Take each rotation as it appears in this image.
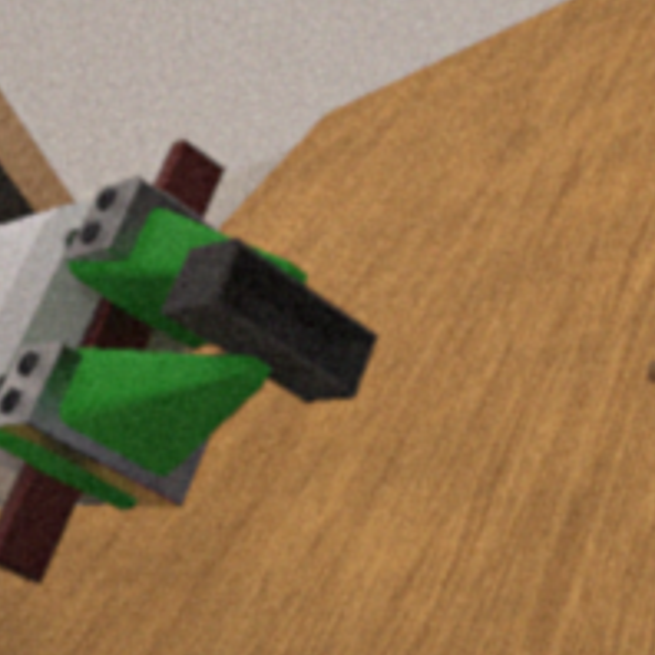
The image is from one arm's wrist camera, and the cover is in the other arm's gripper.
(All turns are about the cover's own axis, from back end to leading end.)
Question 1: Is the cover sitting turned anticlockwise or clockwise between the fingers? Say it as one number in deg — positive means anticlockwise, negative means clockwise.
0
